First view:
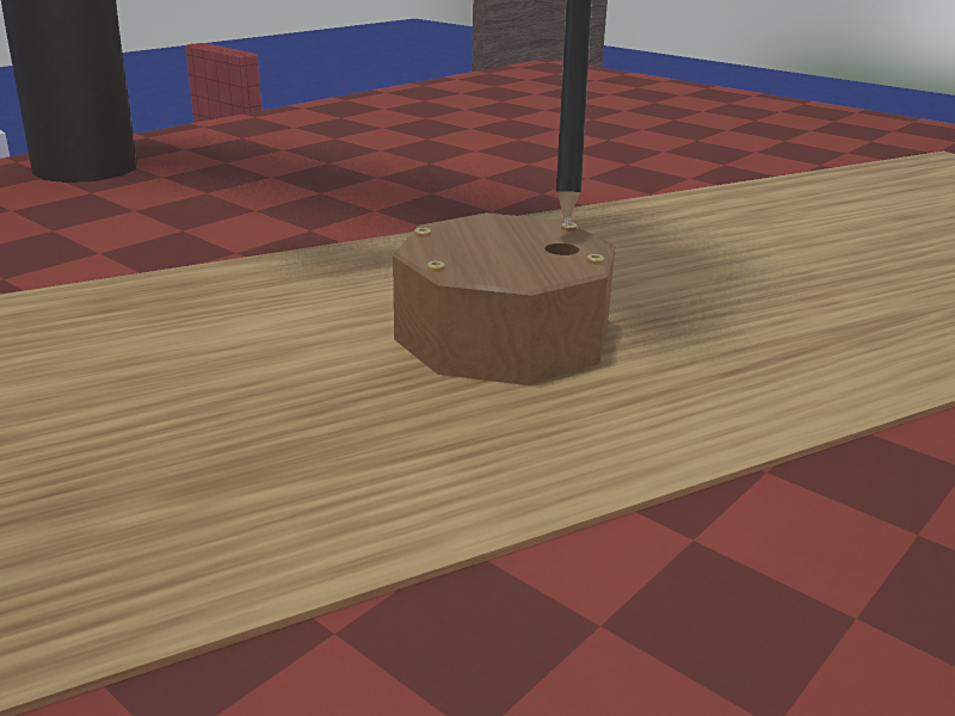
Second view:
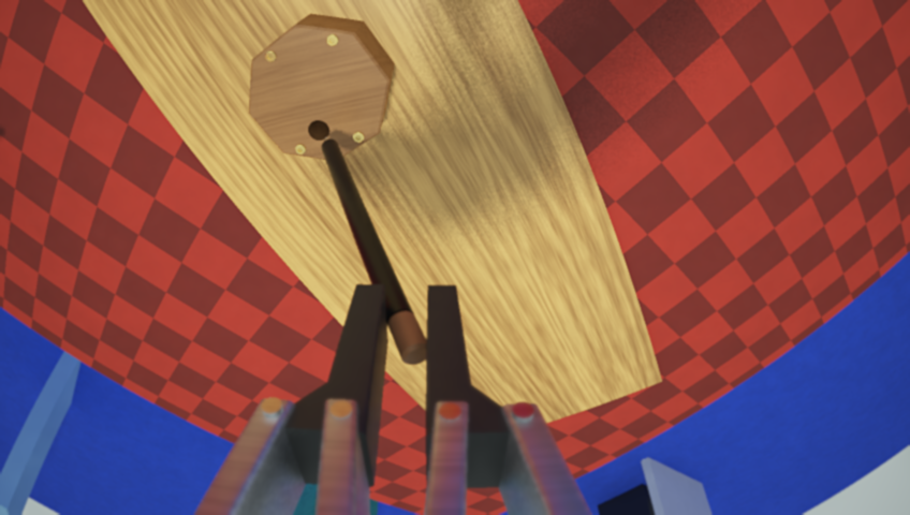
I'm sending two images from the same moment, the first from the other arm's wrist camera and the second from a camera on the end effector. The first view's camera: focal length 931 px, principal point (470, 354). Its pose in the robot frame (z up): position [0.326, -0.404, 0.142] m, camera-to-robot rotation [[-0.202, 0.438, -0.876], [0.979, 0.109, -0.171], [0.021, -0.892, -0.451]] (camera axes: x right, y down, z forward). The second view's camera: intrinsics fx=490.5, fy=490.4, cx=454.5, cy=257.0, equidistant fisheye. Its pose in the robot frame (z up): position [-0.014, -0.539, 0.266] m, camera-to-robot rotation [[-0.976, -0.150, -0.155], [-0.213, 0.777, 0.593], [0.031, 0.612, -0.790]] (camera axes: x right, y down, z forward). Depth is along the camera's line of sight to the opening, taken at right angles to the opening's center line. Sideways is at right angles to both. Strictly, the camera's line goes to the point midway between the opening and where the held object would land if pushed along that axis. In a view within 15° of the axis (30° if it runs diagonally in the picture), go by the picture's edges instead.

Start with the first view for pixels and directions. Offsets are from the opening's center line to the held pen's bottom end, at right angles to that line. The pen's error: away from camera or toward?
Away from the camera.
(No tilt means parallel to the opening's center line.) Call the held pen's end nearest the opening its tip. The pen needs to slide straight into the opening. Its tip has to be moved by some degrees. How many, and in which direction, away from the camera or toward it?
20 degrees, away from the camera.
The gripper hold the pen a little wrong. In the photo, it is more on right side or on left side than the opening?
Right side
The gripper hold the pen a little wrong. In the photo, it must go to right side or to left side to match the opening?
Left side
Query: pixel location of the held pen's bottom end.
(566, 226)
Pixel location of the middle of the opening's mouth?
(562, 249)
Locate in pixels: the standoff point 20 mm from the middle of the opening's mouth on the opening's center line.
(565, 191)
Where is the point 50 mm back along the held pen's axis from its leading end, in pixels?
(574, 75)
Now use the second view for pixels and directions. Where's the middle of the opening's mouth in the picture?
(318, 130)
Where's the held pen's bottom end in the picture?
(326, 137)
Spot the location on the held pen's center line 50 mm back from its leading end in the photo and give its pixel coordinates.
(344, 183)
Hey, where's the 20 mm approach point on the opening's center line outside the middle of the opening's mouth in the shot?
(310, 146)
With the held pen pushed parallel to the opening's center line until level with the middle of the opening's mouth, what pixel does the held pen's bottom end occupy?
(328, 132)
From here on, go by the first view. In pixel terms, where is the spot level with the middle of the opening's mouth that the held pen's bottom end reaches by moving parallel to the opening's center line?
(565, 243)
